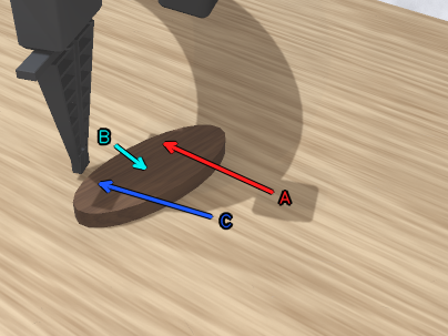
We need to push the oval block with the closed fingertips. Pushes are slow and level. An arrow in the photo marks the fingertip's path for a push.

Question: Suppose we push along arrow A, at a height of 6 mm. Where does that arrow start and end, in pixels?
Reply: From (271, 192) to (165, 143)

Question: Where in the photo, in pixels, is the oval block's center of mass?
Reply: (153, 173)

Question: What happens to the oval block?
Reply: It slides, and turns counterclockwise by about 35° (seen from above).
